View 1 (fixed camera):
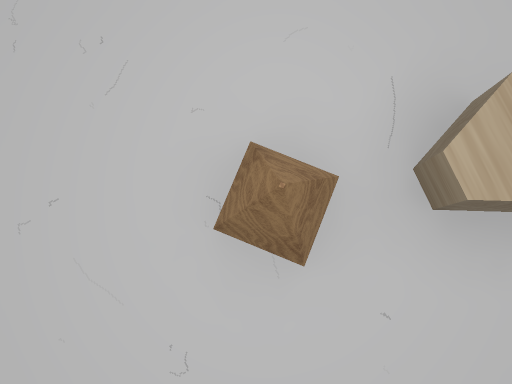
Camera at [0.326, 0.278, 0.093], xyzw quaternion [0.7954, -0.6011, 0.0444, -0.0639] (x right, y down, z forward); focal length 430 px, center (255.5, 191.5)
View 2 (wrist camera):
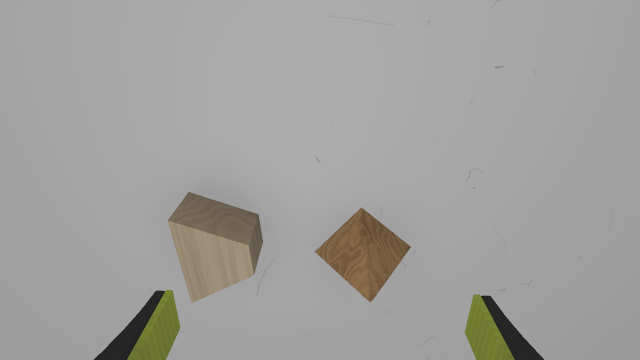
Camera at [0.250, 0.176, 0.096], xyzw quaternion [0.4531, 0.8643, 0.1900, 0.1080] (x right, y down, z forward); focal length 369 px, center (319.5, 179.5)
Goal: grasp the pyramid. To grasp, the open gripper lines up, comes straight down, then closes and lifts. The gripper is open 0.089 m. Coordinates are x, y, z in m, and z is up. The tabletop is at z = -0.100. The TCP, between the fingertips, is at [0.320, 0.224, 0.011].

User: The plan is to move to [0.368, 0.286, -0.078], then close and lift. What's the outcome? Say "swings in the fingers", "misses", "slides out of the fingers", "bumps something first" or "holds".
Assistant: slides out of the fingers
